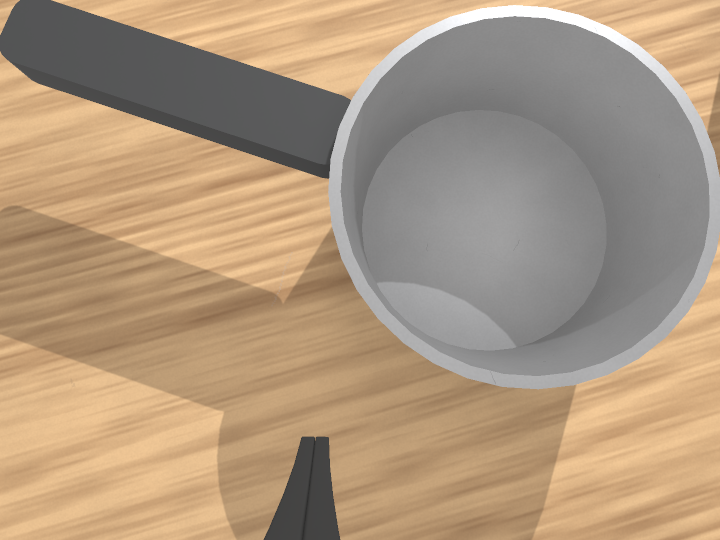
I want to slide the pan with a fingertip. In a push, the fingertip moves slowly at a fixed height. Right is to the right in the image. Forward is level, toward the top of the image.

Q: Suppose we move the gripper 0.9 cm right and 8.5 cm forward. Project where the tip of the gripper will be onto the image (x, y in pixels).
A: (347, 157)

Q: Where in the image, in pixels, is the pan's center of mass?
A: (474, 207)

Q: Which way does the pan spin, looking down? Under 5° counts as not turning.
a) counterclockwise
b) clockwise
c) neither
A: b

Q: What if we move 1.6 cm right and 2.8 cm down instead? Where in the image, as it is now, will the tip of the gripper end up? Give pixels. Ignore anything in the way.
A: (370, 441)
